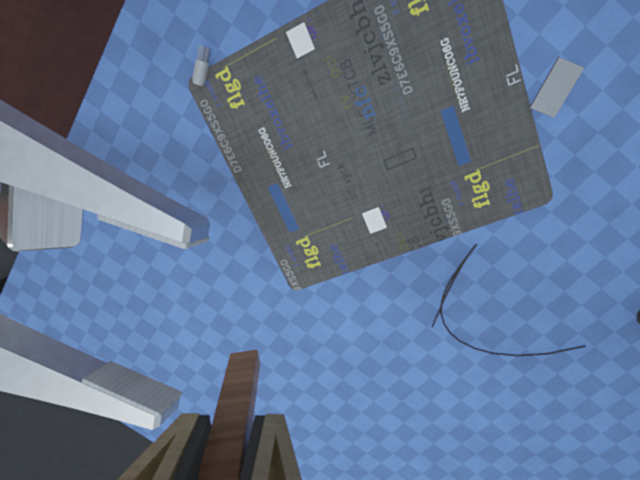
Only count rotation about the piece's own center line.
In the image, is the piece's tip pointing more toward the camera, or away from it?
Away
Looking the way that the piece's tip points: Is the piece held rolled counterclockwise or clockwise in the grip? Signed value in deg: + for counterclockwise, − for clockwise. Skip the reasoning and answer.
+7
